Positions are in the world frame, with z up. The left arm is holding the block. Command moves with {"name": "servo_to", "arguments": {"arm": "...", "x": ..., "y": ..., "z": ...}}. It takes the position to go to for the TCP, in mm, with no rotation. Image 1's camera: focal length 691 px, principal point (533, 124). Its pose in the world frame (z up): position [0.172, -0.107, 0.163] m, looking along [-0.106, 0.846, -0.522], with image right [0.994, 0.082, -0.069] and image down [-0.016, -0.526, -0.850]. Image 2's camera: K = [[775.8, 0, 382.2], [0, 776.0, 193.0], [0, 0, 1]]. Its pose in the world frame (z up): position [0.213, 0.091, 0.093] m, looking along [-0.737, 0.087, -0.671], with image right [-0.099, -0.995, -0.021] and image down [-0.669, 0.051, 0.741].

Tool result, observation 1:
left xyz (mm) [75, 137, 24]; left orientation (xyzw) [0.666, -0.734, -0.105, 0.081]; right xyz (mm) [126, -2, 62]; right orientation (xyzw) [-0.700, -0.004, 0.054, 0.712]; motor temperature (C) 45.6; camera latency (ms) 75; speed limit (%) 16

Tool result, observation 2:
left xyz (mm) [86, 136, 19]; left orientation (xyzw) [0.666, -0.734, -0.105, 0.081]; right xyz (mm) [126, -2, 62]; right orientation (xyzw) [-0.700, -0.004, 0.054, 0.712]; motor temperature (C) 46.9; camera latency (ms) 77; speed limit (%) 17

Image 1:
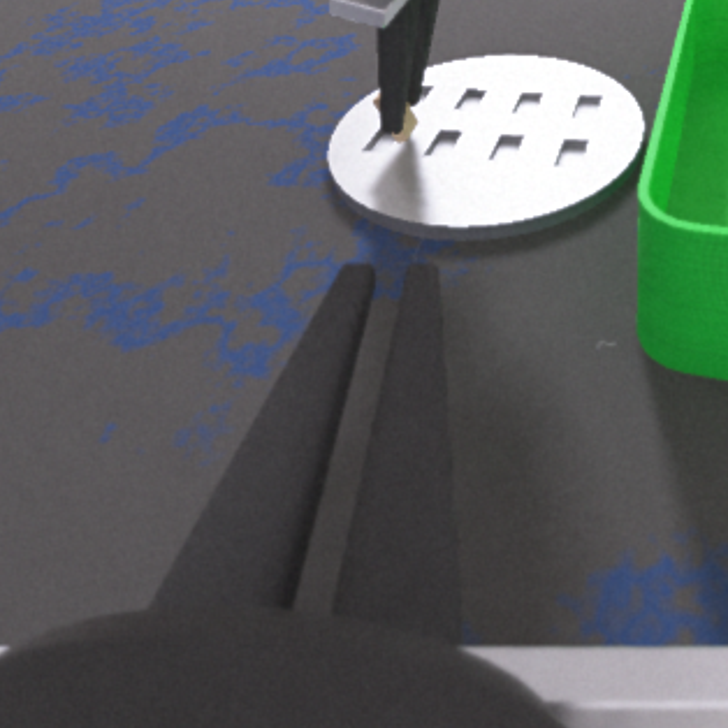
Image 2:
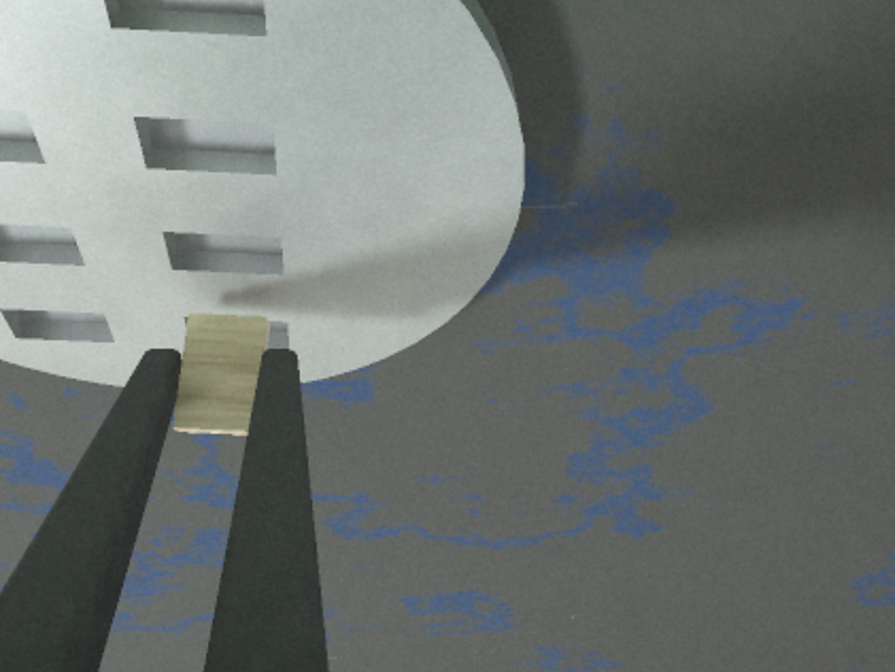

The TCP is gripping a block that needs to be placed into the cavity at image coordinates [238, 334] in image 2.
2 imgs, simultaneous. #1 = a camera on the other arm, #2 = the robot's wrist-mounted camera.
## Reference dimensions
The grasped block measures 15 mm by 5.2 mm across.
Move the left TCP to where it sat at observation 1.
{"name": "servo_to", "arguments": {"arm": "left", "x": 75, "y": 137, "z": 24}}

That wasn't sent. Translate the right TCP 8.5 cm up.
{"name": "servo_to", "arguments": {"arm": "right", "x": 126, "y": -2, "z": 147}}

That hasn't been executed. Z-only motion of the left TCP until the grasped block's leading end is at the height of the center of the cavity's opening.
{"name": "servo_to", "arguments": {"arm": "left", "x": 86, "y": 136, "z": 15}}
